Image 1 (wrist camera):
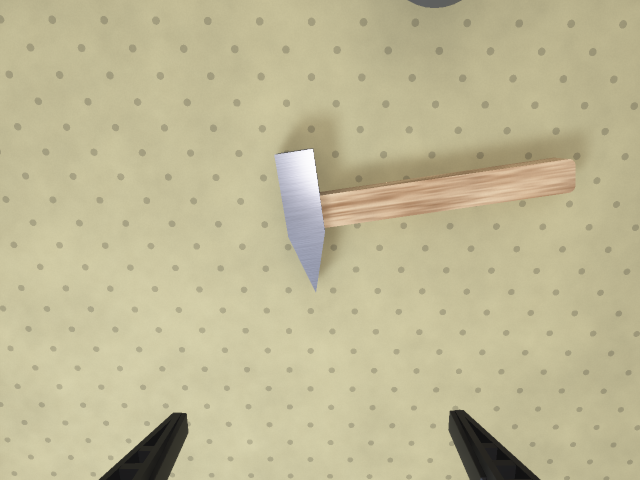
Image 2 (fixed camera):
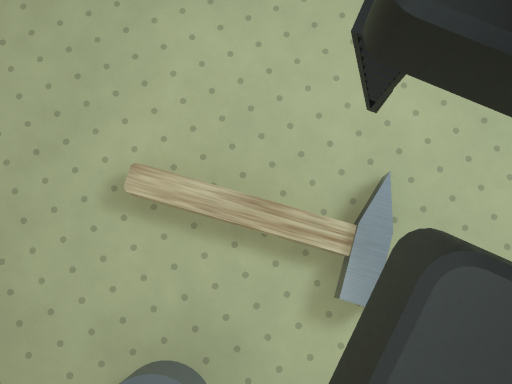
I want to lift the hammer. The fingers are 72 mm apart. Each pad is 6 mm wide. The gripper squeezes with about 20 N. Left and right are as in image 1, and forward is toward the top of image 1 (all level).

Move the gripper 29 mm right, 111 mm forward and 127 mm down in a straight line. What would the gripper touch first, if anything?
Nothing
